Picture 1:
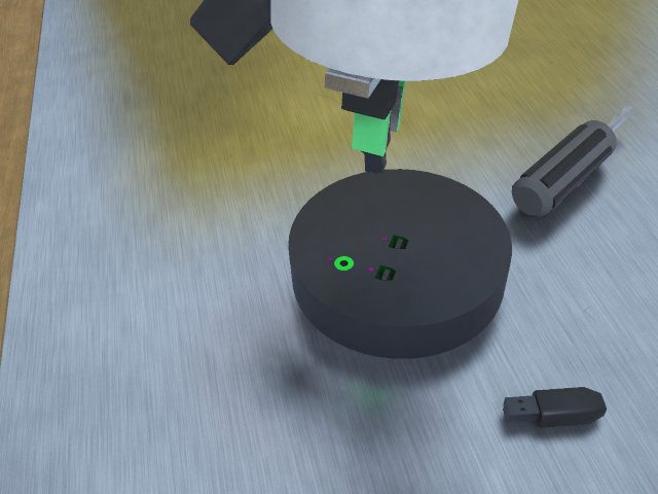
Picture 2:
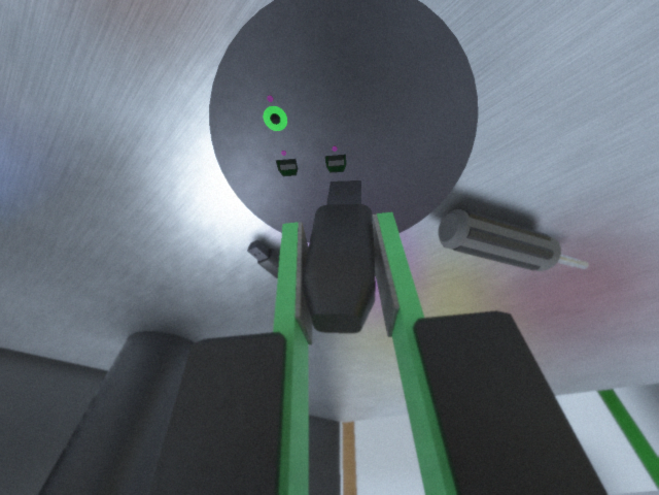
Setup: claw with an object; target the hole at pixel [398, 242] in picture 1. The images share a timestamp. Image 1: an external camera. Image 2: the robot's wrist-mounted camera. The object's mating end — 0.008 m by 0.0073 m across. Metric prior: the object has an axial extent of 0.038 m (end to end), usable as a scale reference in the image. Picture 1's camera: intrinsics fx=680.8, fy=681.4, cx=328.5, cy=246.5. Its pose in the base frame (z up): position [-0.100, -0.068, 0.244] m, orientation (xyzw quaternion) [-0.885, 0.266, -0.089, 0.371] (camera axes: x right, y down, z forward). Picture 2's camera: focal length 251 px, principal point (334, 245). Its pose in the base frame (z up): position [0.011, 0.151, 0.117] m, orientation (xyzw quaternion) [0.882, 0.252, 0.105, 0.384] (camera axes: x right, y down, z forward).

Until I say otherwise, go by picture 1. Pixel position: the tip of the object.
(376, 167)
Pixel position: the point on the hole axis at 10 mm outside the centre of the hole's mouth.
(399, 226)
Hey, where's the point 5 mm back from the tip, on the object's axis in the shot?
(375, 158)
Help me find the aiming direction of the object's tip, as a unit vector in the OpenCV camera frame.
[0.08, 0.66, 0.74]
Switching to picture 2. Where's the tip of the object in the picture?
(346, 192)
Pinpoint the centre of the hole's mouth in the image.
(336, 164)
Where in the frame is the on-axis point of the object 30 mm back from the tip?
(339, 284)
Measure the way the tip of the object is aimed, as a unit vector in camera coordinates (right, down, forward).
[0.08, -0.72, 0.69]
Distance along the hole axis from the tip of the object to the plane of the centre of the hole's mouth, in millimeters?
37.8 mm
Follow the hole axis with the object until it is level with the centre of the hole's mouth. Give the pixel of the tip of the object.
(343, 132)
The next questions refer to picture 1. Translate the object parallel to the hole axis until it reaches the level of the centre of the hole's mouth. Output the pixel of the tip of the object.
(375, 231)
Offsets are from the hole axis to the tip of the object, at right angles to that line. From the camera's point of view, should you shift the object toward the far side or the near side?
The near side
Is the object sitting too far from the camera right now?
Yes
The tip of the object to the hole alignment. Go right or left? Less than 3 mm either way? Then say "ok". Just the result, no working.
right
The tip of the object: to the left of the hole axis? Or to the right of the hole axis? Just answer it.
left
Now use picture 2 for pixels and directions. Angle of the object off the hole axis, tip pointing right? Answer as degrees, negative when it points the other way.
+4
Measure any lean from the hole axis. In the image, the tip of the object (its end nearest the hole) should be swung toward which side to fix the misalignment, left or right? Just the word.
left
